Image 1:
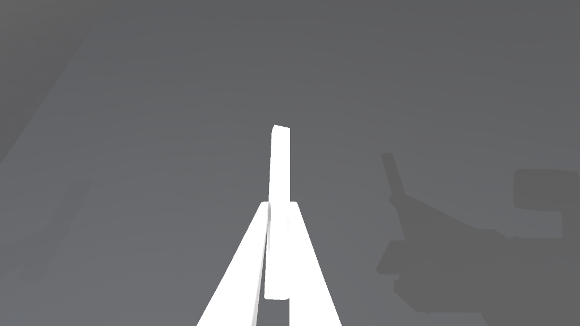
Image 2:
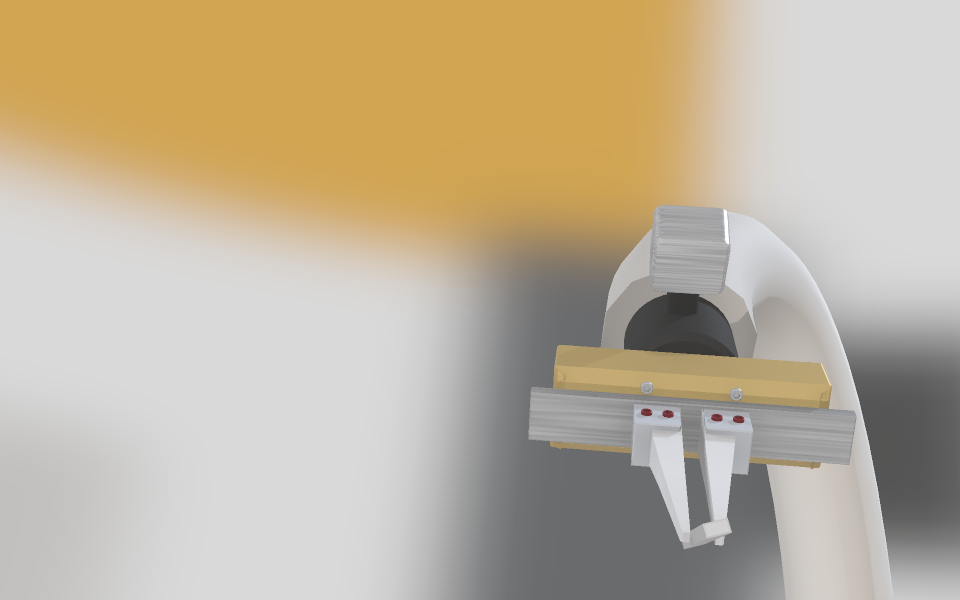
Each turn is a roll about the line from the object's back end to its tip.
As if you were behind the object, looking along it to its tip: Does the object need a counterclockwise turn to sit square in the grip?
yes
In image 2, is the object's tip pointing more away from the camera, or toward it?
toward
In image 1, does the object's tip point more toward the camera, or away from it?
away
